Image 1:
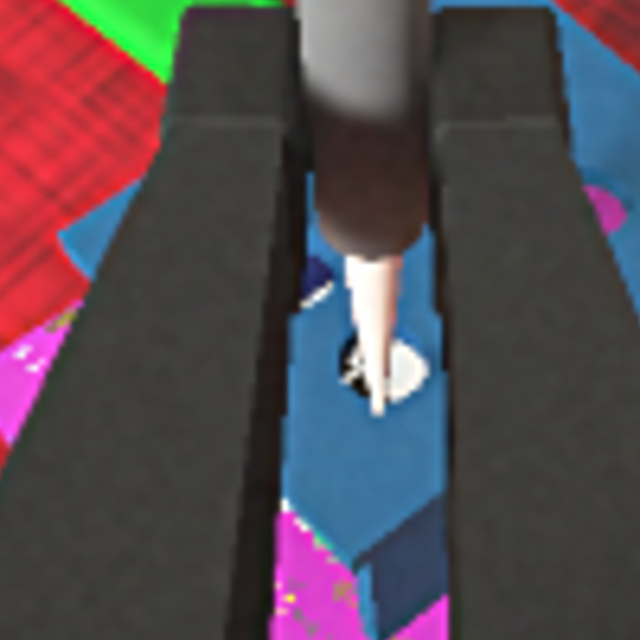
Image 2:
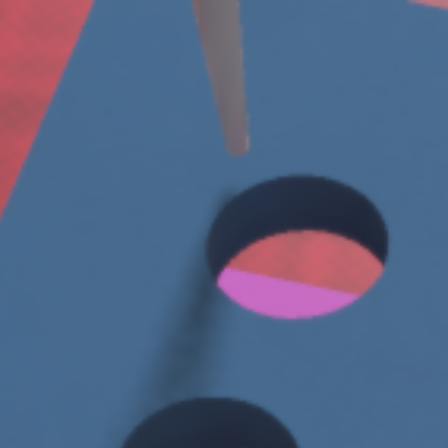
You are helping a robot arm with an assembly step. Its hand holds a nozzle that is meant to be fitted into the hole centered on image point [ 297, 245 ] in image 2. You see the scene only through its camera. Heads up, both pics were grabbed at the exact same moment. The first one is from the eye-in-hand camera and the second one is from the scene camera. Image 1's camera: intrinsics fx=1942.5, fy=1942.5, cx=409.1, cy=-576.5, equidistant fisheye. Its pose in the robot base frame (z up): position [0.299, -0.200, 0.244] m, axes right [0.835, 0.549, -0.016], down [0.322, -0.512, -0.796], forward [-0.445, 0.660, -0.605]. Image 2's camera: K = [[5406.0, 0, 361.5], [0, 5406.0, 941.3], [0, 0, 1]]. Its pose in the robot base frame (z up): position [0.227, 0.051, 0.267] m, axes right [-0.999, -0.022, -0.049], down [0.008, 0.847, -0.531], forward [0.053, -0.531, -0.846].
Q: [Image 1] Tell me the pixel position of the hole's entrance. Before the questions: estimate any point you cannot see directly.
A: [382, 361]
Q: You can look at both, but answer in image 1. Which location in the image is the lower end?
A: [379, 407]
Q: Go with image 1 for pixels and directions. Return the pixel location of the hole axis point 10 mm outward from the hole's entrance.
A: [380, 321]
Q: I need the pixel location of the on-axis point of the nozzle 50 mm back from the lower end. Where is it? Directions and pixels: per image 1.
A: [371, 190]
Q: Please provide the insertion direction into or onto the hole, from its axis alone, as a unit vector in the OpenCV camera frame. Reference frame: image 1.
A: [0.02, 0.80, 0.60]
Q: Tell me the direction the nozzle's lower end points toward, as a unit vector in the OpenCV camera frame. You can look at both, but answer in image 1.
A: [0.00, 0.77, 0.64]
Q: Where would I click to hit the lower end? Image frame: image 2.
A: [237, 147]
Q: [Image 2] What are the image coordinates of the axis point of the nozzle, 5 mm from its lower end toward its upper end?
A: [227, 81]
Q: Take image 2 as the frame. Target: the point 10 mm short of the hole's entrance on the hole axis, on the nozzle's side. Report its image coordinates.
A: [285, 118]
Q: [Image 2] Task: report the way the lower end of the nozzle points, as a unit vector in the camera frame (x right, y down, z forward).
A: [0.08, 0.55, 0.83]
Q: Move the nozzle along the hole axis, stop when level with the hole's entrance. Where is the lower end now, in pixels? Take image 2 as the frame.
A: [239, 167]
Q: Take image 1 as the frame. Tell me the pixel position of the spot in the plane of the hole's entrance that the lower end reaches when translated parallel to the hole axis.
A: [379, 413]
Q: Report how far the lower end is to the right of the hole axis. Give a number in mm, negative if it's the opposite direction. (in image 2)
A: -2.6
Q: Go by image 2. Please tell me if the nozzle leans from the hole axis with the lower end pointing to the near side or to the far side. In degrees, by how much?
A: near side, 2 degrees
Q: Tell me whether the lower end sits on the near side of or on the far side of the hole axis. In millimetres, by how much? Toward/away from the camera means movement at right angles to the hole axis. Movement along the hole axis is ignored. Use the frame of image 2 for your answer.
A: far side, 5.7 mm
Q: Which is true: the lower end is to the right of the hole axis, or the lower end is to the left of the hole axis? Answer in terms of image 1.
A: left
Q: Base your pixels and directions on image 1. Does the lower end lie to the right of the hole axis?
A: no
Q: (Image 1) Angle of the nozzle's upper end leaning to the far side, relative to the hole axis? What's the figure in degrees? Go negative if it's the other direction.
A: -2
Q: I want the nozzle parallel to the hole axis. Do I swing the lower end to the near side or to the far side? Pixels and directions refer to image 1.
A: near side
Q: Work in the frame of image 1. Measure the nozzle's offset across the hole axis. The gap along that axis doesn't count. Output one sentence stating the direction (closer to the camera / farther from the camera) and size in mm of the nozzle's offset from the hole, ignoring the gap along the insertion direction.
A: The nozzle is 6.2 mm closer to the camera.
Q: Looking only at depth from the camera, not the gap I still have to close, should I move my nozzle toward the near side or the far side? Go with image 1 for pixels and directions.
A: Toward the far side.
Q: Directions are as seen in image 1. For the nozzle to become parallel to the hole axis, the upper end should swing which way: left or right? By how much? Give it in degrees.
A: left, 1 degree
